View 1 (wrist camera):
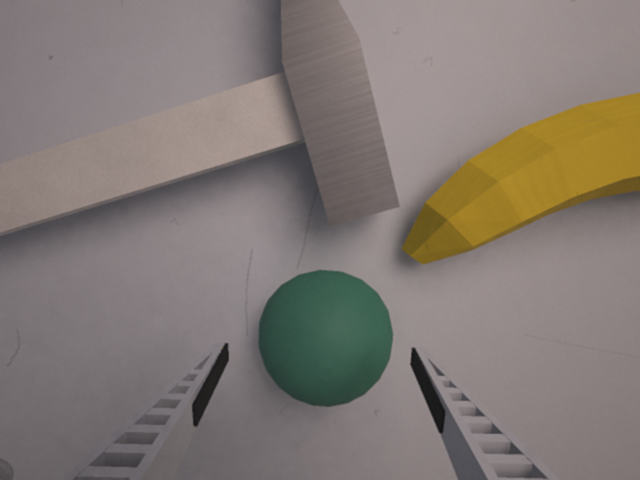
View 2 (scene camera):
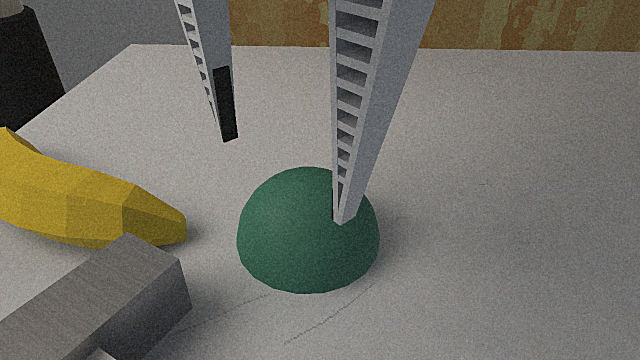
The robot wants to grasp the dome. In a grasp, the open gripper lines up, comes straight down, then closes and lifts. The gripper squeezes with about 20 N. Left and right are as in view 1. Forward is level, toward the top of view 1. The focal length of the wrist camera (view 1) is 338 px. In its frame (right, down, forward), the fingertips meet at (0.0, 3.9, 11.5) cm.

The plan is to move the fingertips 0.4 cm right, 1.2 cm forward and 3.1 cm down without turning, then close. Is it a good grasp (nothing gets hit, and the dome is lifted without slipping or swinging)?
No

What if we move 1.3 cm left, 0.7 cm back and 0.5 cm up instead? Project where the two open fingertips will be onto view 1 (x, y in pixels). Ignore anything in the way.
(187, 378) and (374, 383)

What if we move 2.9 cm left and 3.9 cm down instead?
(187, 303) and (324, 307)

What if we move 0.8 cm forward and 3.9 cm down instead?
(251, 288) and (390, 291)

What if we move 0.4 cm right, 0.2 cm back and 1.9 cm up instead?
(223, 392) and (439, 398)

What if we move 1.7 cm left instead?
(179, 350) and (360, 355)

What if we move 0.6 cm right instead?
(245, 351) and (427, 355)
